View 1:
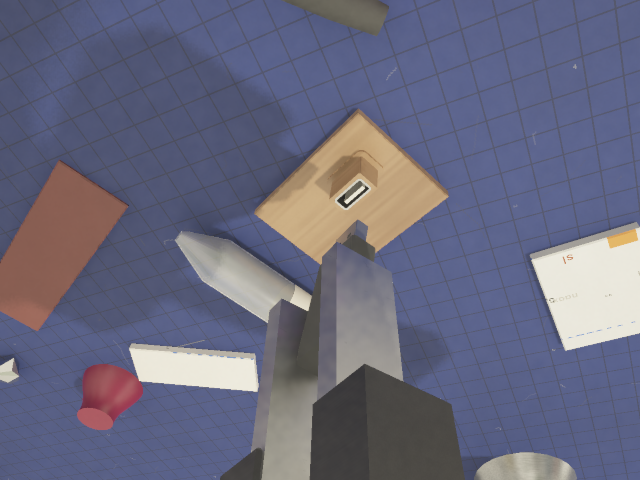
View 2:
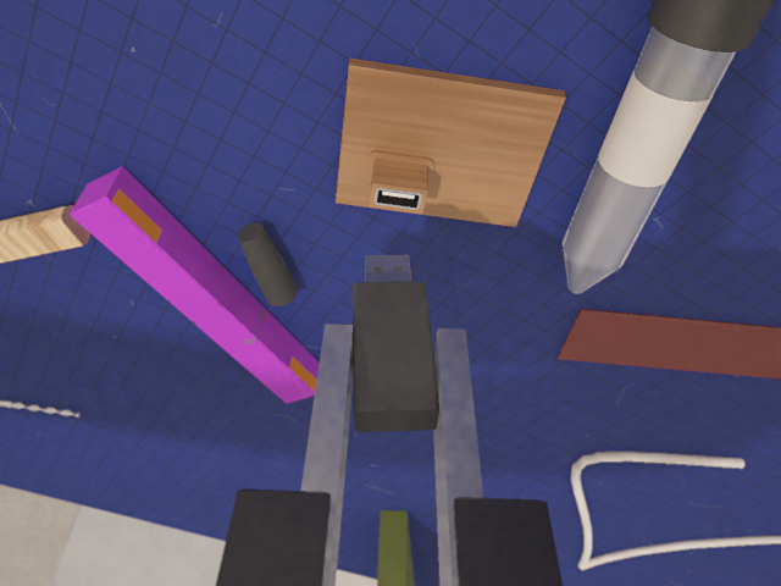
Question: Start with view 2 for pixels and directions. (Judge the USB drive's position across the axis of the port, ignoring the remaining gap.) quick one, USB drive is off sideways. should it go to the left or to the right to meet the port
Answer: to the right
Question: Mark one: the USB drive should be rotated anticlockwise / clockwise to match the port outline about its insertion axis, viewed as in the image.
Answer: clockwise
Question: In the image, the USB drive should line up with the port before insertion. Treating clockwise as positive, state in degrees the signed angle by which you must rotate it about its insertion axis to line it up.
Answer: +6°
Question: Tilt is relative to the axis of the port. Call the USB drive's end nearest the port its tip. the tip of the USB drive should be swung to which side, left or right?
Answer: right
